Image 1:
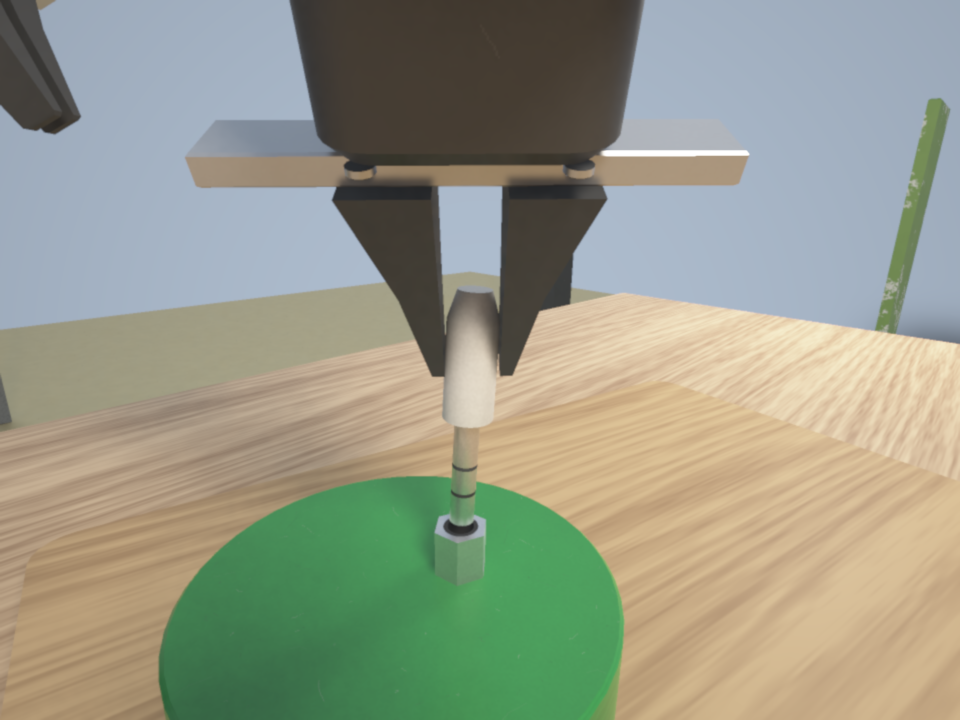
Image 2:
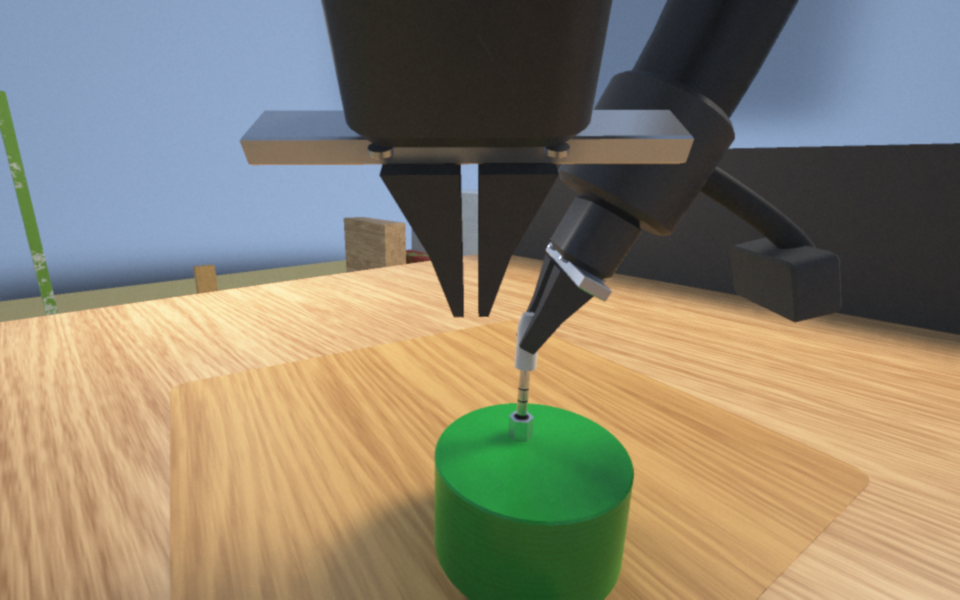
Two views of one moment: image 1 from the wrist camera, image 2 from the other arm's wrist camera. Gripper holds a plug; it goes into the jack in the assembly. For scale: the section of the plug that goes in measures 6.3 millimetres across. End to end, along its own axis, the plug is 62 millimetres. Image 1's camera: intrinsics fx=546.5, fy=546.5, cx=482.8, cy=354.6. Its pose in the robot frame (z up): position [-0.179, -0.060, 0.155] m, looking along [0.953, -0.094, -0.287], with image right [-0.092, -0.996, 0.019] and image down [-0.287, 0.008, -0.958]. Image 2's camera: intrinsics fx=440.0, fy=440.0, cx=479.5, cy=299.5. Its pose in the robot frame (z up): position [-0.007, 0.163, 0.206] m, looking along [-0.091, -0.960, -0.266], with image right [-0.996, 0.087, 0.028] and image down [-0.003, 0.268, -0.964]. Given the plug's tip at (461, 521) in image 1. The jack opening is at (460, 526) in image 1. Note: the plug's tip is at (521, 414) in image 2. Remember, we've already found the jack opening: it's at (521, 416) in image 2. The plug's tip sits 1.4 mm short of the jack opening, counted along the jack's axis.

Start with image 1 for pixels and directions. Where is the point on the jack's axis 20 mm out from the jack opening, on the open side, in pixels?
(461, 457)
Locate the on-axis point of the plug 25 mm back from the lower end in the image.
(466, 435)
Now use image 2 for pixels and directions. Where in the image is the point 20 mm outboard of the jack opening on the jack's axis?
(523, 385)
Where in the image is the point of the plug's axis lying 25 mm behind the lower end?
(524, 374)
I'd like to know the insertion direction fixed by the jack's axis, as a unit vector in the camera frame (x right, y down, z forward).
[-0.03, 0.96, 0.27]
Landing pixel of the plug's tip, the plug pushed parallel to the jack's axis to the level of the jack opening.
(521, 416)
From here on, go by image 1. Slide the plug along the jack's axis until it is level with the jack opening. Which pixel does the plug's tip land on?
(461, 526)
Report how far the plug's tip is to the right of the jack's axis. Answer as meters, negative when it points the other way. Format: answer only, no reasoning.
0.0001
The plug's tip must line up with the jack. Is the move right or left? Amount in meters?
0.0001 m left
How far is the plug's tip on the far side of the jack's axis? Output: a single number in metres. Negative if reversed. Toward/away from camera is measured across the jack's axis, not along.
0.0000
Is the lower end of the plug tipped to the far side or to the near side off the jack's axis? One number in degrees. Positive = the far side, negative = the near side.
1
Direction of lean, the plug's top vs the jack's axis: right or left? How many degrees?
3 degrees right
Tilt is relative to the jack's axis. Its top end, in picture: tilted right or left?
right
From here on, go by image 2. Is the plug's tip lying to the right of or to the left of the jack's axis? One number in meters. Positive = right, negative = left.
0.0000
